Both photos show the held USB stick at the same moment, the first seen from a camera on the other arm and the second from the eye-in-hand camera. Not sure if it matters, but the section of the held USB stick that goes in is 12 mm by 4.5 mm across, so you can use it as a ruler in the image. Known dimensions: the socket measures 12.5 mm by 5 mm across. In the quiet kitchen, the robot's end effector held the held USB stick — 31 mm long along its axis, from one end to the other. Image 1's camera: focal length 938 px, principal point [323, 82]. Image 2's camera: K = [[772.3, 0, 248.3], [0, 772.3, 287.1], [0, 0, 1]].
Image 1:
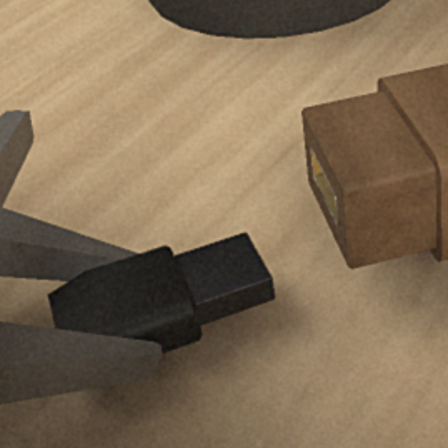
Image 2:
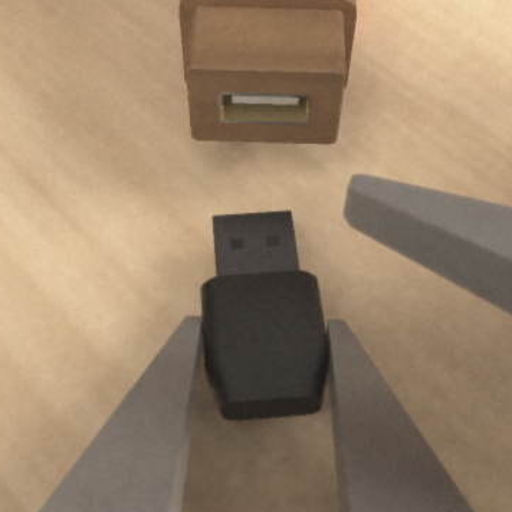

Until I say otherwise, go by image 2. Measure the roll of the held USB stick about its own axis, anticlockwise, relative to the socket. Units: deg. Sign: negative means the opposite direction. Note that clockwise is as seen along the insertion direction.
0.5
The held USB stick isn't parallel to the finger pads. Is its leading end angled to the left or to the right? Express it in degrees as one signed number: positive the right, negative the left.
-6.6
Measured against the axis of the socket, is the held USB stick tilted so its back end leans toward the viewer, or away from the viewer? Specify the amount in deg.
0.4 deg away
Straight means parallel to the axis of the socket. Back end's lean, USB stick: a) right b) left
a
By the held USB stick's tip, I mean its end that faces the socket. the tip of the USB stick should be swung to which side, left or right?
right
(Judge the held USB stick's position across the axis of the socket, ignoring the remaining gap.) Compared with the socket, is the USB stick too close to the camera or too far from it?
Too far
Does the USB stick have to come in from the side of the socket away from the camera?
Yes
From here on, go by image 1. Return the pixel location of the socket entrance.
[324, 186]
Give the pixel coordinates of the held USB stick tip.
[261, 264]
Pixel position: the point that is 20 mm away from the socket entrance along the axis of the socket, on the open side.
[189, 217]
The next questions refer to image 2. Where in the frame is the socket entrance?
[264, 108]
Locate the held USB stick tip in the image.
[251, 220]
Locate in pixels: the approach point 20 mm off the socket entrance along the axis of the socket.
[261, 216]
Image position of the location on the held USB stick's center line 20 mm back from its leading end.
[264, 335]
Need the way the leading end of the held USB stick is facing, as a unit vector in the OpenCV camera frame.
[-0.08, -0.84, 0.54]
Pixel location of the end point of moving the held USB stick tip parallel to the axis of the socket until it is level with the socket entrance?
[253, 168]
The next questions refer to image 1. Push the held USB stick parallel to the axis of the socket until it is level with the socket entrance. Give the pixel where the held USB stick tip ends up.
[327, 247]
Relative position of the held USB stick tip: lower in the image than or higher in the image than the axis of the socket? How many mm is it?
9.0 mm lower
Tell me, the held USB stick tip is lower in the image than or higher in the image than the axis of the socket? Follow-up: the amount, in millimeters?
9.0 mm lower
